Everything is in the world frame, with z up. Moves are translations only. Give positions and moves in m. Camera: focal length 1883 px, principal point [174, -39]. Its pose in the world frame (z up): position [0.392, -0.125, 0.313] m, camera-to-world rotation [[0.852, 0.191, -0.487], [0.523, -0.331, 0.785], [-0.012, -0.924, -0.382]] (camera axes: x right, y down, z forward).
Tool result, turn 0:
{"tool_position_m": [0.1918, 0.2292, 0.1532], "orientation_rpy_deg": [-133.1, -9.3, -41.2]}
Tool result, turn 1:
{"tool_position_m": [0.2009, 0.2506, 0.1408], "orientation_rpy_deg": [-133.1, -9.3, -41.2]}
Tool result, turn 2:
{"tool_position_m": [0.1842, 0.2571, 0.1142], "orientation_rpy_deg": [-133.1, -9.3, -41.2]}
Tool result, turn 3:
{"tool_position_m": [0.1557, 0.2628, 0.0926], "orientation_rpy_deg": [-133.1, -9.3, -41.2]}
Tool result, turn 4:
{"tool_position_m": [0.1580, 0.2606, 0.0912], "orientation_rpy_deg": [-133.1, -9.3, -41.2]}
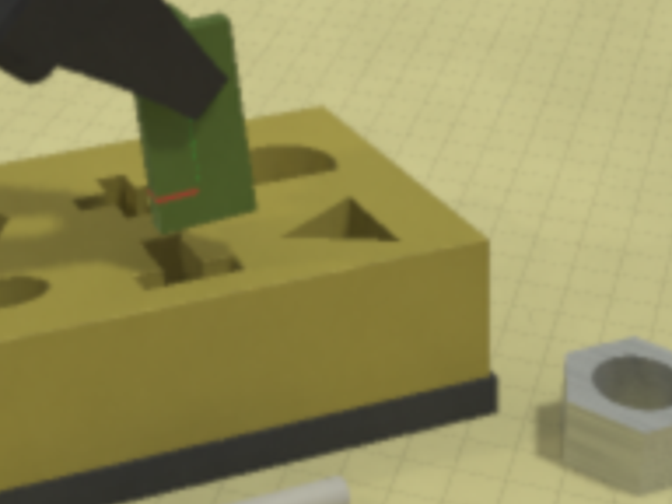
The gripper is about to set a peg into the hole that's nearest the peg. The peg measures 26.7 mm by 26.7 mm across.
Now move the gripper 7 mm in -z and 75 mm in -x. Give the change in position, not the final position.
[-0.0750, 0.0000, -0.0070]
